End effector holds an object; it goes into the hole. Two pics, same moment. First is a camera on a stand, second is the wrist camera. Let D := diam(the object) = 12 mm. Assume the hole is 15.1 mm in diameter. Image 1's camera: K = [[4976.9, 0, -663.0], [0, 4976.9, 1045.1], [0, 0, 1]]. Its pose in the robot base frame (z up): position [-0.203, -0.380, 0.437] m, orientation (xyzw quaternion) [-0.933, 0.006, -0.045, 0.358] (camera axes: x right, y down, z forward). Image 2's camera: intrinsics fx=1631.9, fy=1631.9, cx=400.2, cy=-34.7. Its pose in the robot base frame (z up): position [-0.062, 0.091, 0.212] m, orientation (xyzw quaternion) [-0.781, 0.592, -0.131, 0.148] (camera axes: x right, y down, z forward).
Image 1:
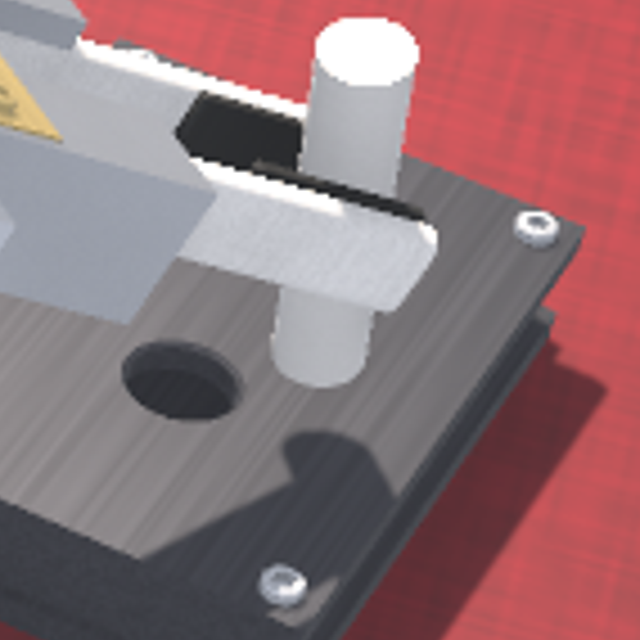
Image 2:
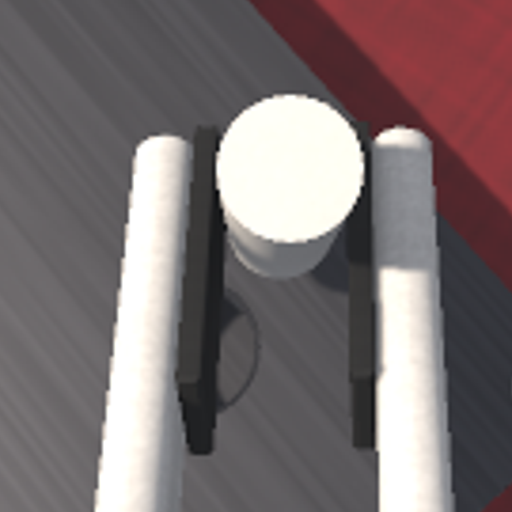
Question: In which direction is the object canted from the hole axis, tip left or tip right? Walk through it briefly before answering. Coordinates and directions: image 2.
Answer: Tip at (281, 224)
50 mm back along its center line: (289, 170)
If it were straight, that would be at (259, 82)
The difference has a component of 33.0 px right
At about 11.95 px/mm, that's 33.0 / 11.95 = 2.8 mm
Its top leans asin(2.8 / 50) = 3° that way, so its tip points left
Final answer: Left

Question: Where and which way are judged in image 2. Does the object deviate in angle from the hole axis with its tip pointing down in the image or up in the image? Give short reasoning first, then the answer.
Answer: Tip at (281, 224)
50 mm back along its center line: (289, 170)
If it were straight, that would be at (259, 82)
The difference has a component of 85.8 px down in the image
At about 11.46 px/mm, that's 85.8 / 11.46 = 7.5 mm
Its top leans asin(7.5 / 50) = 9° that way, so its tip points up in the image
Final answer: Up

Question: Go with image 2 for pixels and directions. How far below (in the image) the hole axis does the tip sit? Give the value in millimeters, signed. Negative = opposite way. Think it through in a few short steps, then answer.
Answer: Tip at (281, 224), hole at (189, 348)
Gap along the axis ≈ 11.4 mm
Pushed straight in, it lands at (284, 247)
Its miss has a component of 101.6 px up in the image
Scale that way ≈ 8.51 px/mm
Offset = 101.6 / 8.51 = 11.9 mm
Final answer: -11.9

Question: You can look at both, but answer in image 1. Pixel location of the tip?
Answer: (318, 353)

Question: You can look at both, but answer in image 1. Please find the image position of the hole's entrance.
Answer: (182, 380)

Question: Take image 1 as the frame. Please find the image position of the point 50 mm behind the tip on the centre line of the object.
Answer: (365, 62)

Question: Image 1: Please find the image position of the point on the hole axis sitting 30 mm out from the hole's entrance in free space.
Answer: (231, 199)

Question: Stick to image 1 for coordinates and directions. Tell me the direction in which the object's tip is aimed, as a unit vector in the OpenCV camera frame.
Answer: [0.05, 0.59, 0.80]

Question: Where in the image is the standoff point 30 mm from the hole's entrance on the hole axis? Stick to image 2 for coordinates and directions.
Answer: (162, 296)

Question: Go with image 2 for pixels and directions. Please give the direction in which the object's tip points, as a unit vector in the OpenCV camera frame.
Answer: [-0.08, 0.24, 0.97]

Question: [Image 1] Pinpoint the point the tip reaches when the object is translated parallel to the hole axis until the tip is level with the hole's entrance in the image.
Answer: (298, 420)
